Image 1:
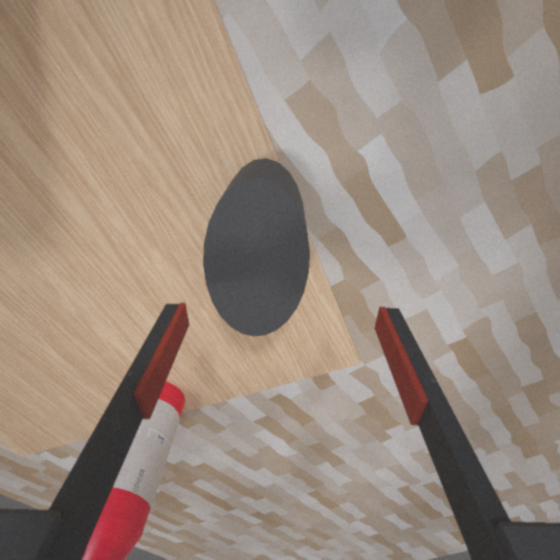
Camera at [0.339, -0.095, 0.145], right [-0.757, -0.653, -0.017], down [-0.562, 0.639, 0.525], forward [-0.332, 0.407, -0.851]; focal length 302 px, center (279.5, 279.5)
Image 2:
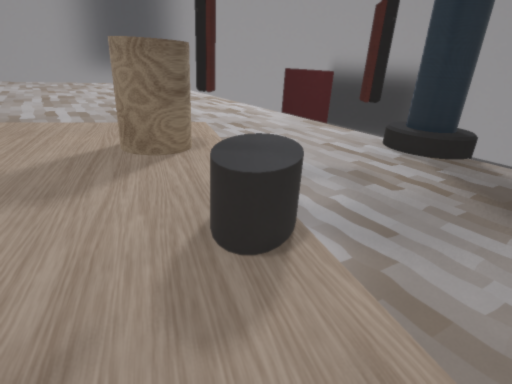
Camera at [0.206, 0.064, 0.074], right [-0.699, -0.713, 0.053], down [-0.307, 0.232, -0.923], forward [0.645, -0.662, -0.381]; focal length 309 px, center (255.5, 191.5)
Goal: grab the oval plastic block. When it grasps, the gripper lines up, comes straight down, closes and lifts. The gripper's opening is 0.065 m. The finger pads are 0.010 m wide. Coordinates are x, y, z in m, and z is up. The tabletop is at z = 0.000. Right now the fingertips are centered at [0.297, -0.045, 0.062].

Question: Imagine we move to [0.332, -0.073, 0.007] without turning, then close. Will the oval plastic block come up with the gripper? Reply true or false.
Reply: false

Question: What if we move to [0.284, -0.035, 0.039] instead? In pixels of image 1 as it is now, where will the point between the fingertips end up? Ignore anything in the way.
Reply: [289, 310]

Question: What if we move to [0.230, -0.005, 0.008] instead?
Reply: [321, 355]

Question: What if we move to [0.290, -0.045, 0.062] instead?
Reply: [295, 324]
